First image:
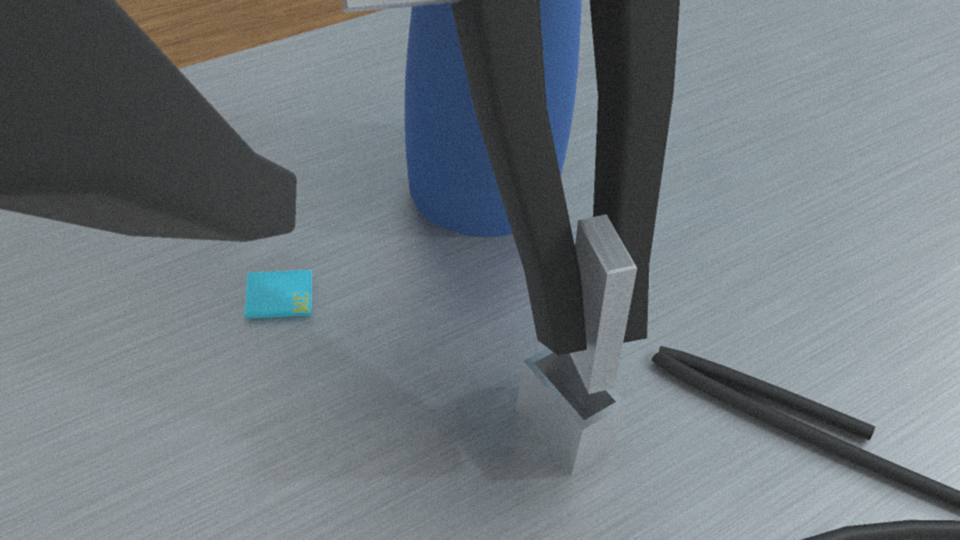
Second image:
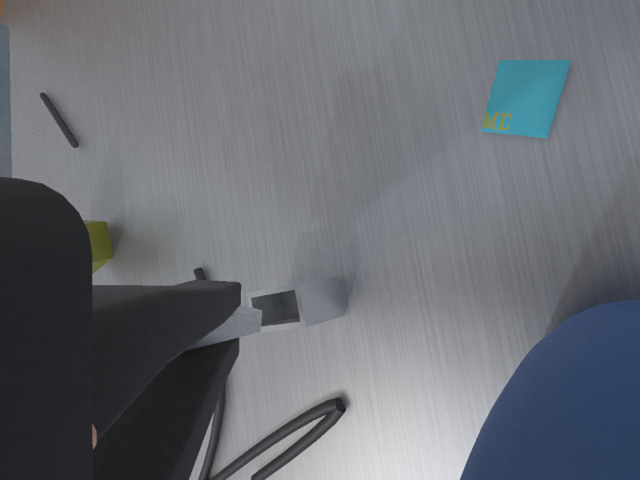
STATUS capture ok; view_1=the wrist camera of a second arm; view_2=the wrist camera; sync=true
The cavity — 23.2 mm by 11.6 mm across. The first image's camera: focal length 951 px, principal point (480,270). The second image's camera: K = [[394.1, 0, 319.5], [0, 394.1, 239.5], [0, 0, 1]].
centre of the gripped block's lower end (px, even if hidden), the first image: (588,365)
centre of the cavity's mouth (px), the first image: (574,382)
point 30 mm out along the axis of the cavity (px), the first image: (589,314)
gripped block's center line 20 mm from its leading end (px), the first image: (595,316)
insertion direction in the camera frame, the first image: [-0.06, 0.67, 0.74]
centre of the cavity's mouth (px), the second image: (274,309)
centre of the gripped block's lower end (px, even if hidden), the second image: (242,315)
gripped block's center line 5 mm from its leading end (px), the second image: (232,317)
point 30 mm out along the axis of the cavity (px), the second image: (207,324)
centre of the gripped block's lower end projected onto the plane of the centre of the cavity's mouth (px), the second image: (267,309)
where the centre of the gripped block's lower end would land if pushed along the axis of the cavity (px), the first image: (582,391)

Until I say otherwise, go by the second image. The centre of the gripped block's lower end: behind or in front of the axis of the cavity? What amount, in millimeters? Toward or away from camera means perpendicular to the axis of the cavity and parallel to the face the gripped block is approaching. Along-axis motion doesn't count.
behind, 4 mm

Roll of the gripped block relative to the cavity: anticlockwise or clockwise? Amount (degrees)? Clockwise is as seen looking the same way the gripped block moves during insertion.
clockwise, 17.8°

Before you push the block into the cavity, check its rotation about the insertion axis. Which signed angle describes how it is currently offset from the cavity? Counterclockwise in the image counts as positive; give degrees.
-17.8°

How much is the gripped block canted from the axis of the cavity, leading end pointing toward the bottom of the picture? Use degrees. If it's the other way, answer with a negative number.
1.2

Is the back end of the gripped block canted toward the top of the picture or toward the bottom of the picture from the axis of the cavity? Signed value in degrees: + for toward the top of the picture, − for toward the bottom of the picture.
1.2

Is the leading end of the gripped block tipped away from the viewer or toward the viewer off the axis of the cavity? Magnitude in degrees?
away, 2.9°

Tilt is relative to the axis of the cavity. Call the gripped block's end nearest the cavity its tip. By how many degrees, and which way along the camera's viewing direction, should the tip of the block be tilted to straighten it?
2.9° toward the camera

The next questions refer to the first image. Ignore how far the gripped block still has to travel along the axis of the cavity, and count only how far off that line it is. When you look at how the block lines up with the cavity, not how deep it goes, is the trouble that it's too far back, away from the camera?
No
